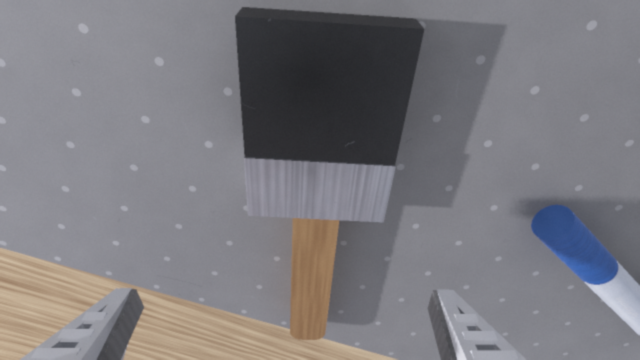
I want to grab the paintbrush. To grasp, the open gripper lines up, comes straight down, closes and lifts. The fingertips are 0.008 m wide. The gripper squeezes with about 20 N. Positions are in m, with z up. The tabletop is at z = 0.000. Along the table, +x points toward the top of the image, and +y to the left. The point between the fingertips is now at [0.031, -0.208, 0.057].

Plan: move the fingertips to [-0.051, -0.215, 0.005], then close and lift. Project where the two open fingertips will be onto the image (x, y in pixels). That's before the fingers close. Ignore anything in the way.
[239, 311] and [391, 312]

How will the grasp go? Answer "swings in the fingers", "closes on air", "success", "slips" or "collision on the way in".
success
